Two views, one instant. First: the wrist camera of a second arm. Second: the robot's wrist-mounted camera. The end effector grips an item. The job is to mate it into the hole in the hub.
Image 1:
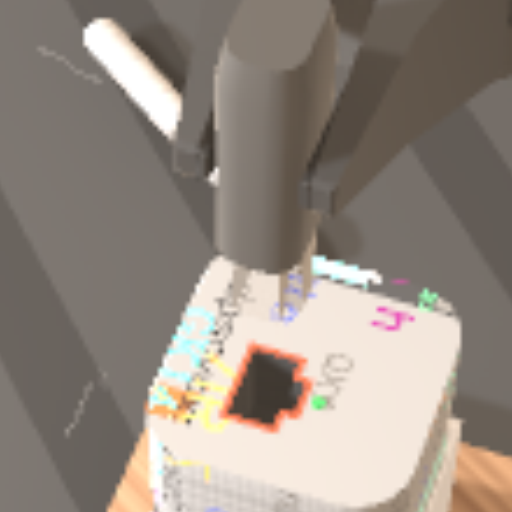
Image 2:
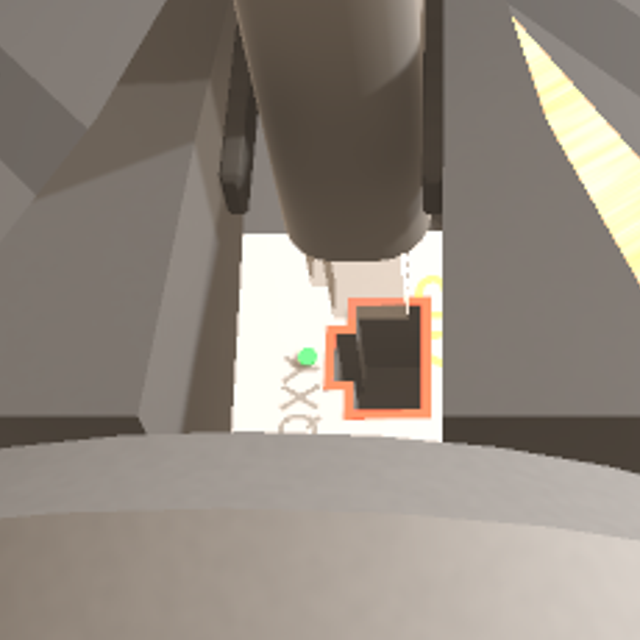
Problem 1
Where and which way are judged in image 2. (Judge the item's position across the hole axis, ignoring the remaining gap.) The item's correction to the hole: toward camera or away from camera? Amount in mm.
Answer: Away from camera, 1.9 mm.

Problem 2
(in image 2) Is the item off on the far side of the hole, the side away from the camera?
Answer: No

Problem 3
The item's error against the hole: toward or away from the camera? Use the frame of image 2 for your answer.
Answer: Toward
